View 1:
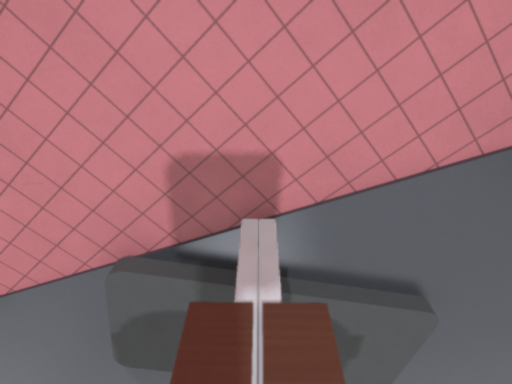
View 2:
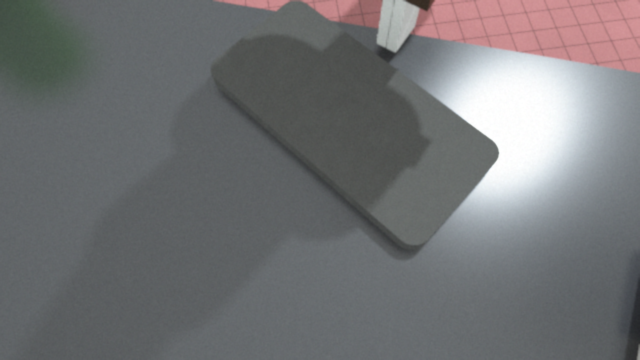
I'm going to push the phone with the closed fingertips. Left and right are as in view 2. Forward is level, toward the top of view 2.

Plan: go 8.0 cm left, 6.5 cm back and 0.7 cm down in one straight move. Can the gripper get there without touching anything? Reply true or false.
false
